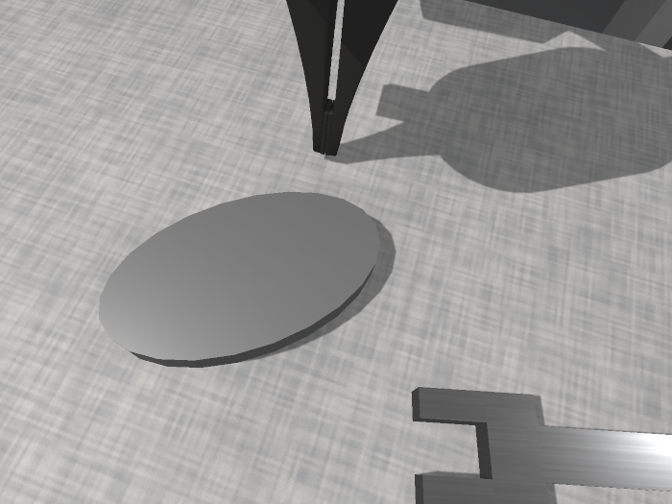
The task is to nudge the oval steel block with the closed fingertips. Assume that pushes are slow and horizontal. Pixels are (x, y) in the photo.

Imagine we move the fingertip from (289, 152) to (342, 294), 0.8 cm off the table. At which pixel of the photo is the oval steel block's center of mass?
(246, 274)

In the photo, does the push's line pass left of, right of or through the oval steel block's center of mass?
Right of it

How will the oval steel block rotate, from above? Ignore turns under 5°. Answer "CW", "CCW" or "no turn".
CW
